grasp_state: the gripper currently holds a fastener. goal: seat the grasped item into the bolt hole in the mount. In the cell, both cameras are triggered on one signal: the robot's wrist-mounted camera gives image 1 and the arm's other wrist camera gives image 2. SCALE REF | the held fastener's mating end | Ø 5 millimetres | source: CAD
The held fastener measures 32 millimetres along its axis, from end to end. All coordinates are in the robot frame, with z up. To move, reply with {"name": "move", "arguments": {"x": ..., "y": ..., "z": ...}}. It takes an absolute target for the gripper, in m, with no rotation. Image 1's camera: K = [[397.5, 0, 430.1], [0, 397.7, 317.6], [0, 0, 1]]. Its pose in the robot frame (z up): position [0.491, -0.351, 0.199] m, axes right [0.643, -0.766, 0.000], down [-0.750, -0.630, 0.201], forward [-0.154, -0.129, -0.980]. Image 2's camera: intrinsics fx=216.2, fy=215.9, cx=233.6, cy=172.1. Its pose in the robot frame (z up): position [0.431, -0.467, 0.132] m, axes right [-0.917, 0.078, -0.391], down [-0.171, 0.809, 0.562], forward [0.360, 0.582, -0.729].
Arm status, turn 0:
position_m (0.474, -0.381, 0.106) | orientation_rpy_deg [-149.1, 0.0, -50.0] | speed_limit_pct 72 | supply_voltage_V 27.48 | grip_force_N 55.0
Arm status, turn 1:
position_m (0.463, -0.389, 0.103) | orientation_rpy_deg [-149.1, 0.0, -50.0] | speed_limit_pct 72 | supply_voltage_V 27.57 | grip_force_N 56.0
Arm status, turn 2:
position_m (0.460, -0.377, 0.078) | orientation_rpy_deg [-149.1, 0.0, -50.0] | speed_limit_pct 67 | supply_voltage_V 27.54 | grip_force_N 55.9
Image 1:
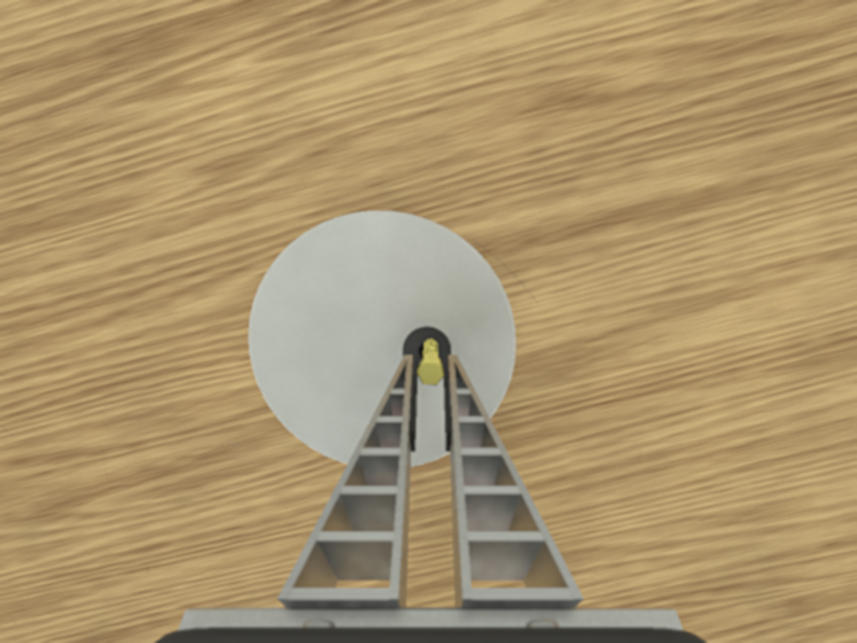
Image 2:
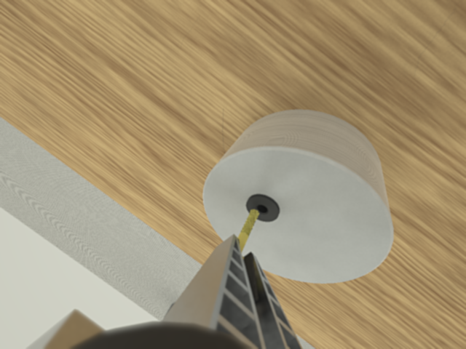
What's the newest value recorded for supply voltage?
27.54 V
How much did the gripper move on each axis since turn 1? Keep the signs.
(-0.003, 0.012, -0.025)
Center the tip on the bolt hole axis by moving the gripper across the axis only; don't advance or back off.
{"name": "move", "arguments": {"x": 0.457, "y": -0.378, "z": 0.078}}
